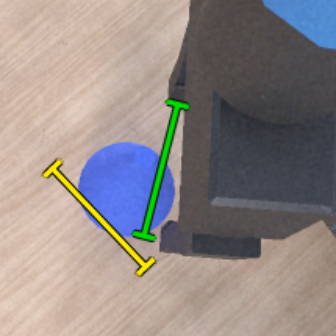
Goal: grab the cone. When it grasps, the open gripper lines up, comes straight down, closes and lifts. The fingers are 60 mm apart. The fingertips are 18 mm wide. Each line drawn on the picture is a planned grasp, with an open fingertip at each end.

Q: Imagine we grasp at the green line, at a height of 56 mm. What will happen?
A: It's held firmly, and lifts cleanly.
